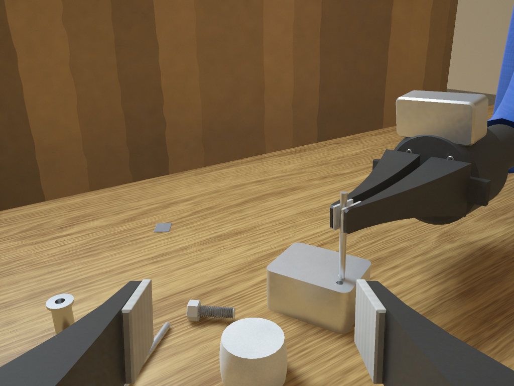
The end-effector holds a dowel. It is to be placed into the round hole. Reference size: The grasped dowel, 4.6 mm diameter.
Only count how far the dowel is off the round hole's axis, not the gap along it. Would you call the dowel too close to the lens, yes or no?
No

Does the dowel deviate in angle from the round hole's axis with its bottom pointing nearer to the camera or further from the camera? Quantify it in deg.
nearer, 2°

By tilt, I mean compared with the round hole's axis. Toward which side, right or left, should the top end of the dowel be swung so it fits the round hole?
right

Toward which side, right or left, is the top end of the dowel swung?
left
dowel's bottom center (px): (342, 278)
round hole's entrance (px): (339, 282)
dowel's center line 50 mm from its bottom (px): (343, 209)
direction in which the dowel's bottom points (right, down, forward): [0.04, 0.95, 0.32]
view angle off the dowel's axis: 61°

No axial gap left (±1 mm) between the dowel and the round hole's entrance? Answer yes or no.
yes
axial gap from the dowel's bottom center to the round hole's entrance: 0.2 mm
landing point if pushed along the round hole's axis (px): (342, 279)
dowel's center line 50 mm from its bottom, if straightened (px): (346, 210)
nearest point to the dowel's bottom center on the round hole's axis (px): (339, 282)
